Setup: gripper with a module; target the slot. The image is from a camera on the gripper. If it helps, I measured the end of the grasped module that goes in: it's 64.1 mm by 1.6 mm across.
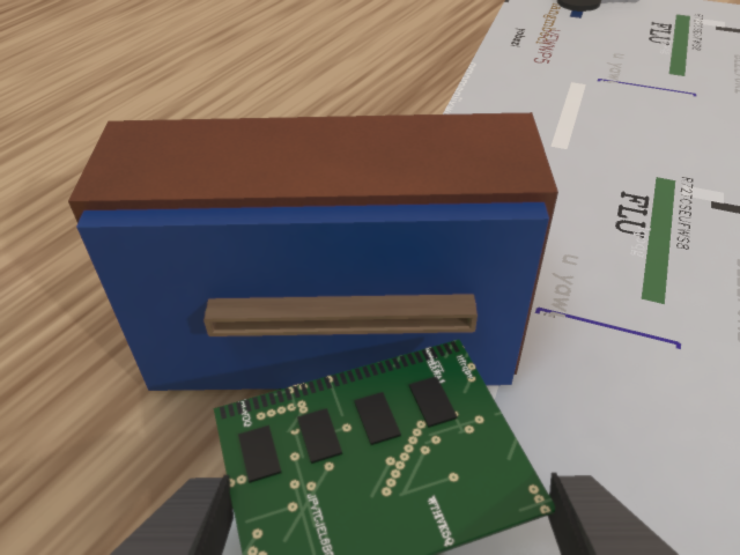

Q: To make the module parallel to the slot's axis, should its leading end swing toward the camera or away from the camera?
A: toward
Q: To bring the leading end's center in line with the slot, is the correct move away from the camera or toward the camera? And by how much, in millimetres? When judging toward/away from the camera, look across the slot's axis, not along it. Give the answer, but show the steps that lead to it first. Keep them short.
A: Leading end at [341, 373], slot at [340, 325]
Gap along the axis ≈ 11.2 mm
Pushed straight in, it lands at [342, 339]
Its miss has a component of 13.6 px away from the camera
Scale that way ≈ 2.48 px/mm
Offset = 13.6 / 2.48 = 5.5 mm
Final answer: 5.5 mm toward
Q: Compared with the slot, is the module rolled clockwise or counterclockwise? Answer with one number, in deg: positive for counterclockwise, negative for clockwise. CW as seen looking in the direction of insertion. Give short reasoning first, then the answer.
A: Across its leading end, its midline runs from [218, 408] to [454, 341]
Matched to the slot, that would run from [218, 408] to [454, 342]
So it's rolled about 0°
Final answer: 0
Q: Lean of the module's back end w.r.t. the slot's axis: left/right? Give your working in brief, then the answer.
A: Leading end at [341, 373]
30 mm back along its center line: [380, 476]
If it were straight, that would be at [337, 485]
The difference has a component of 42.4 px right
At about 4.56 px/mm, that's 42.4 / 4.56 = 9.3 mm
Its back end leans asin(9.3 / 30) = 18° that way, so its leading end points left
Final answer: right
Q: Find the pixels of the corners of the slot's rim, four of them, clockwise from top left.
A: [211, 323], [469, 319], [468, 327], [214, 331]
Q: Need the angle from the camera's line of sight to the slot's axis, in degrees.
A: 49
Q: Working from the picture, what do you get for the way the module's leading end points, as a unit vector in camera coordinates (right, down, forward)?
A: [-0.32, -0.65, 0.69]
